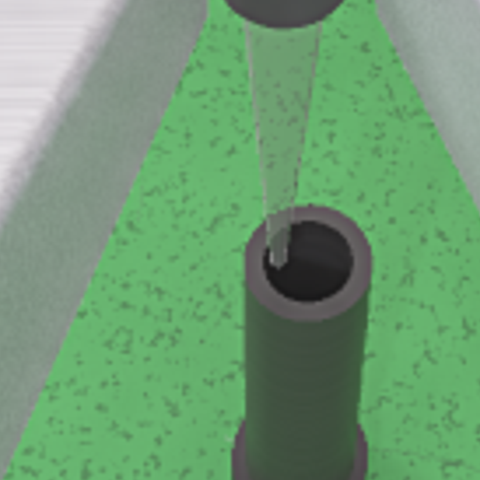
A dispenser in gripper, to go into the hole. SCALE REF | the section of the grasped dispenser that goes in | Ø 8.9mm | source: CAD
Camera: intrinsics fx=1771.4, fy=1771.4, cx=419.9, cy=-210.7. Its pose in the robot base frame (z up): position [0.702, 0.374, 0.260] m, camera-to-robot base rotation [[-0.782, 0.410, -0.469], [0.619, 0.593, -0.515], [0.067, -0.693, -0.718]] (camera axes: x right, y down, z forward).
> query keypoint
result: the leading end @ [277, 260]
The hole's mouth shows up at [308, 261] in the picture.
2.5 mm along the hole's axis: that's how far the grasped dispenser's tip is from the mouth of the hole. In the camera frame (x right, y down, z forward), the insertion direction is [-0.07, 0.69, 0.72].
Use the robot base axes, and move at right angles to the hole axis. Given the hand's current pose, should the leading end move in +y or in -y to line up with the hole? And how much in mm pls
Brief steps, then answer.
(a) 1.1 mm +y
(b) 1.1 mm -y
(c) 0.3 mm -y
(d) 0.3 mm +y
Move right ≈ 3.7 mm, along [-0.80, 0.60, 0.00]
Move away from the camera ≈ 1.4 mm, along [-0.60, -0.80, 0.00]
y: 3.7 × 0.6 + 1.4 × -0.8 = 1.1 mm
Final answer: a
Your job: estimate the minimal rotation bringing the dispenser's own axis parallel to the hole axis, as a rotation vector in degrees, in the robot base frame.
[0, 0, 0]
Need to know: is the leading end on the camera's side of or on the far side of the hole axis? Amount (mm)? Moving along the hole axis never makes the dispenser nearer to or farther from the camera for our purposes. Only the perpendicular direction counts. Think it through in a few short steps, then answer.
Leading end at [277, 260], hole at [308, 261]
Gap along the axis ≈ 2.5 mm
Pushed straight in, it lands at [277, 270]
Its miss has a component of 10.2 px towards the camera
Scale that way ≈ 7.45 px/mm
Offset = 10.2 / 7.45 = 1.4 mm
Final answer: camera's side, 1.4 mm
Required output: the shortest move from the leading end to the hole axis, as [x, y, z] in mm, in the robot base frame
[-3.8, 1.1, 0.0]
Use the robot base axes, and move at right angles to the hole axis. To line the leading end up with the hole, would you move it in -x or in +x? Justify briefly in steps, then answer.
Move right ≈ 3.7 mm, along [-0.80, 0.60, 0.00]
Move away from the camera ≈ 1.4 mm, along [-0.60, -0.80, 0.00]
x: 3.7 × -0.8 + 1.4 × -0.6 = -3.8 mm
Final answer: -x
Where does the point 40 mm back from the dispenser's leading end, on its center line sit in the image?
[282, 68]
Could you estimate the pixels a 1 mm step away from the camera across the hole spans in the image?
7.4
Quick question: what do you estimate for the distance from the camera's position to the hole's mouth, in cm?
22.4 cm
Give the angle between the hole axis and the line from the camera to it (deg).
29 degrees
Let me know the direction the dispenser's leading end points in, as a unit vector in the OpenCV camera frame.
[-0.07, 0.69, 0.72]
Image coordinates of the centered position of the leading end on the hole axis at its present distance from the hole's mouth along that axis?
[308, 251]
